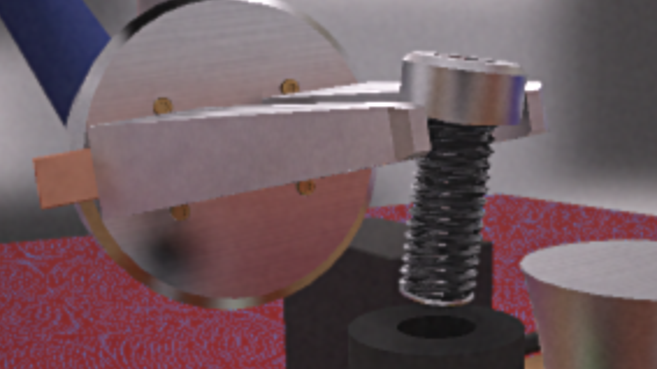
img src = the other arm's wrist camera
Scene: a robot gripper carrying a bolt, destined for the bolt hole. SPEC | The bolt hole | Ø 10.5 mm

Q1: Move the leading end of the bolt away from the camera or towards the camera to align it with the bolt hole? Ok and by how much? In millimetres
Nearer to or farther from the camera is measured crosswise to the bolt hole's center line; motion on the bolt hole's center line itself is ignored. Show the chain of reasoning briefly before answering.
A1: Tip at [436, 294], bolt hole at [436, 326]
Gap along the axis ≈ 4.4 mm
Pushed straight in, it lands at [436, 326]
Its miss has a component of 0.4 px away from the camera
Scale that way ≈ 2.2 px/mm
Offset = 0.4 / 2.2 = 0.2 mm
Final answer: towards, 0.2 mm
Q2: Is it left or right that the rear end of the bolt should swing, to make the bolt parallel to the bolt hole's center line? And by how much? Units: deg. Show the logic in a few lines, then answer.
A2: Tip at [436, 294]
30 mm back along its center line: [465, 64]
If it were straight, that would be at [435, 62]
The difference has a component of 30.0 px right
At about 8.01 px/mm, that's 30.0 / 8.01 = 3.7 mm
Its rear end leans asin(3.7 / 30) = 7° that way, so its tip points left
Final answer: left, 7°
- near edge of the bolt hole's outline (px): [436, 338]
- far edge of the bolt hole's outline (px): [436, 315]
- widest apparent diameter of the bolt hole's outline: 79 px
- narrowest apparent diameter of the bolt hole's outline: 23 px
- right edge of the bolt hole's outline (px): [476, 326]
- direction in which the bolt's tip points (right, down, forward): [-0.12, 0.98, 0.18]
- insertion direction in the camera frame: [0.01, 1.00, 0.09]
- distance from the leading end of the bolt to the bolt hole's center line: 0.2 mm
